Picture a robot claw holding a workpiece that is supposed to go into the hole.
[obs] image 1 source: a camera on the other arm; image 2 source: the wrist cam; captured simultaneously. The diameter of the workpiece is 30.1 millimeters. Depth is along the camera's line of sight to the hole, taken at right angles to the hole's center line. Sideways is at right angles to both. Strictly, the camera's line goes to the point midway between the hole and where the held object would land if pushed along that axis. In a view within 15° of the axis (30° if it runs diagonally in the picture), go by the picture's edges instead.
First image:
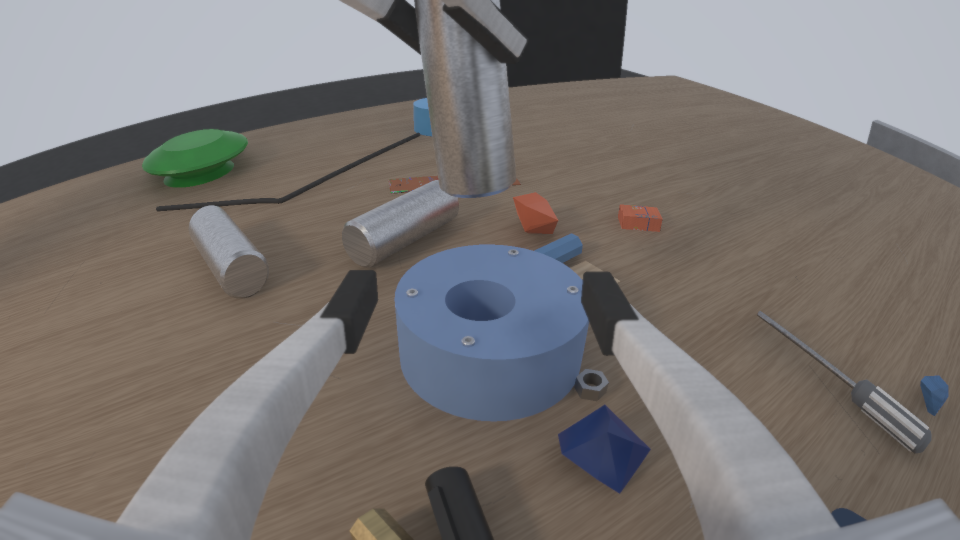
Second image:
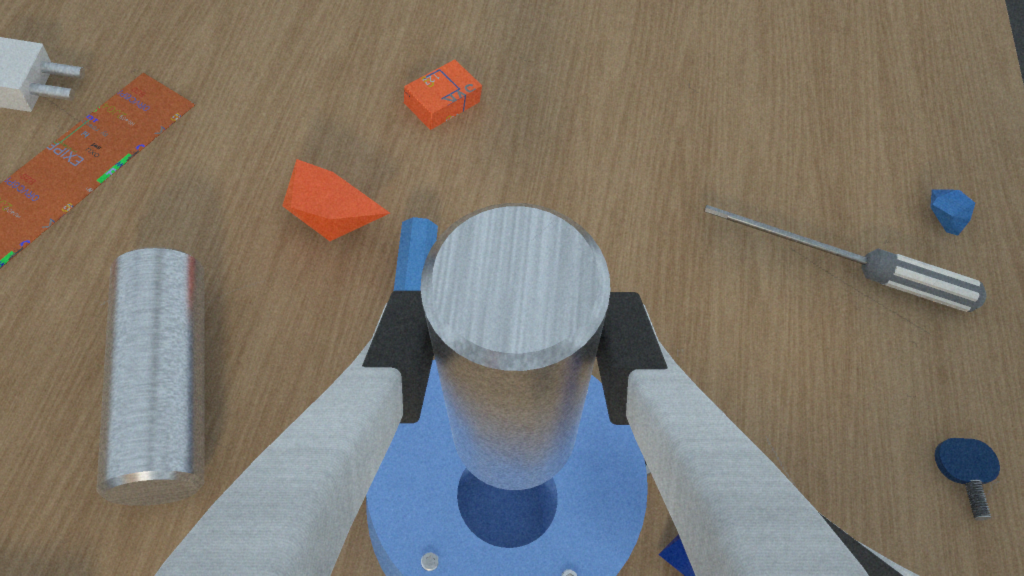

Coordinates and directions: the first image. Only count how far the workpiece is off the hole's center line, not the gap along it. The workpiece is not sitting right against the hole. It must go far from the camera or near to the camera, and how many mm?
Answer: Near to the camera, by 5.5 mm.
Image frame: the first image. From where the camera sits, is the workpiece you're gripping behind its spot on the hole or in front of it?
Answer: Behind
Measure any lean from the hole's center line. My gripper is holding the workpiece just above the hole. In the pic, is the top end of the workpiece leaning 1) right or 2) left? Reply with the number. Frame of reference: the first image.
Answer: 2
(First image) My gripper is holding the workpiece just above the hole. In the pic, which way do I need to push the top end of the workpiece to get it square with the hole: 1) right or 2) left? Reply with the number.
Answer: 1
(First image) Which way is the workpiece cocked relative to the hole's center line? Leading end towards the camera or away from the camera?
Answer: Towards
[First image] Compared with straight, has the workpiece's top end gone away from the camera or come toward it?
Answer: Away
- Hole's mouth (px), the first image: x=480, y=299
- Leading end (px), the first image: x=478, y=186
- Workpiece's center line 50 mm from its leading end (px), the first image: x=463, y=58
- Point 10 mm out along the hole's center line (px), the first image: x=480, y=280
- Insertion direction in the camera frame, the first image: [-0.02, 0.84, 0.53]
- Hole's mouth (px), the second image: x=507, y=495
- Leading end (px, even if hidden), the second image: x=514, y=430
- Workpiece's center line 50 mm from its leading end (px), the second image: x=515, y=352
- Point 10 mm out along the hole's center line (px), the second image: x=512, y=486
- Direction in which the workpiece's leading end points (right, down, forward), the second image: [0.00, 0.45, 0.89]
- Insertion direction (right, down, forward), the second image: [-0.15, 0.49, 0.86]
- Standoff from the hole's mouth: 50.2 mm
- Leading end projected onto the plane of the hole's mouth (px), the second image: x=490, y=487
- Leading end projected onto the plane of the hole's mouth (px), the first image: x=475, y=292
